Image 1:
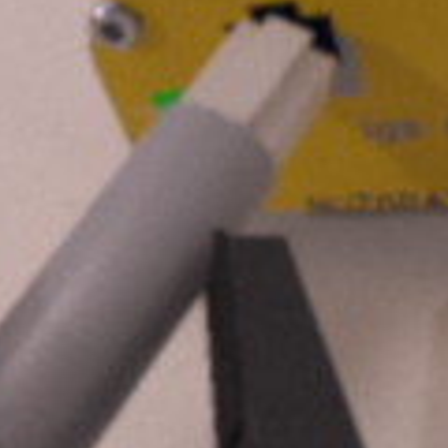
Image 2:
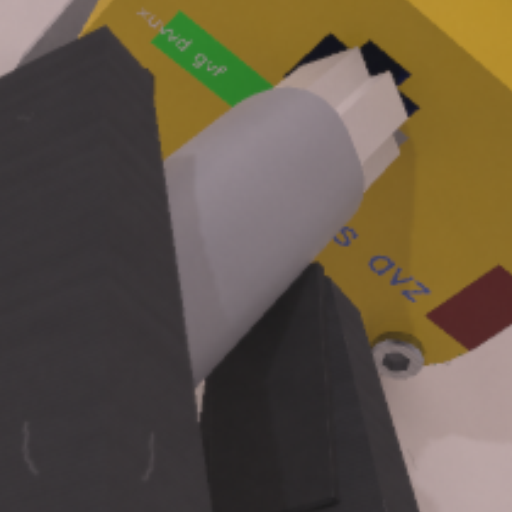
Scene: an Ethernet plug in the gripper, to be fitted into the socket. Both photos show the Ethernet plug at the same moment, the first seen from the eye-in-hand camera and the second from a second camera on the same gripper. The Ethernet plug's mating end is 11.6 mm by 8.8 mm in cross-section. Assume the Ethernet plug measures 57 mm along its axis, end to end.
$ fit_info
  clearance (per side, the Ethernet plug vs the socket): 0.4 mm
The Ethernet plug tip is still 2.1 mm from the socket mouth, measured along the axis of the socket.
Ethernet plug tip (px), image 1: [285, 58]
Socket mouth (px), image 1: [283, 44]
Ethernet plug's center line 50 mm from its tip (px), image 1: [35, 401]
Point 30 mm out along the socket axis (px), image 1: [227, 246]
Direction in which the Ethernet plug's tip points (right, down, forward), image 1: [0.55, -0.76, 0.35]
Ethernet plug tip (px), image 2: [351, 108]
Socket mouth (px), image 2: [351, 91]
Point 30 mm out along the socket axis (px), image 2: [302, 281]
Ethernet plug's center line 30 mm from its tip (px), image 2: [224, 225]
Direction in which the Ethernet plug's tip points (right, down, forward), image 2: [0.46, -0.43, 0.78]
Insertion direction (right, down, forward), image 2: [0.24, -0.65, 0.72]
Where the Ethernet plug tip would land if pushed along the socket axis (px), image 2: [354, 97]
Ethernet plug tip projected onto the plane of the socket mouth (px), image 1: [289, 45]
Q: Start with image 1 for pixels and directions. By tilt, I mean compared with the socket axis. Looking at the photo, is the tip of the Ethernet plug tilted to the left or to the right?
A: To the right.
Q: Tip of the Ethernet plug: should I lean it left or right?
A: Left.
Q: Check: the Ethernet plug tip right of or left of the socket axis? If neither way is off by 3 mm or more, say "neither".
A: neither
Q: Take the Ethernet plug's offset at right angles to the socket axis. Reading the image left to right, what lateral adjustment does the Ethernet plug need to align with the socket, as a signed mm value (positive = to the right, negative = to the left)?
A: -1 mm
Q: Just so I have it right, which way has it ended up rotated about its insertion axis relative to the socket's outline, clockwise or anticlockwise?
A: Clockwise
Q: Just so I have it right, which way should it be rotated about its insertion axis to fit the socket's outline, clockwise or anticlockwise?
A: Anticlockwise
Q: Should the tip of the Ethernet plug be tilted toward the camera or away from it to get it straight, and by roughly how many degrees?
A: Away from the camera, 6.9°
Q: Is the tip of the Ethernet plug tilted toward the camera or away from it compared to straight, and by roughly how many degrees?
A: Toward the camera, 6.9°
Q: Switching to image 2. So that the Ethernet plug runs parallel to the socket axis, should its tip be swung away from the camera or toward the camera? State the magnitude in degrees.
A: Toward, 10.2°
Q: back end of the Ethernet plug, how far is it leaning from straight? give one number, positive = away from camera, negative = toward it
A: -10.2°
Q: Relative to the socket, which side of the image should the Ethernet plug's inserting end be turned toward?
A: Left
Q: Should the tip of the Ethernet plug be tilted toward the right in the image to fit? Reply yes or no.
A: no
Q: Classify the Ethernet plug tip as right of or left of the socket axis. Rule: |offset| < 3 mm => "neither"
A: neither
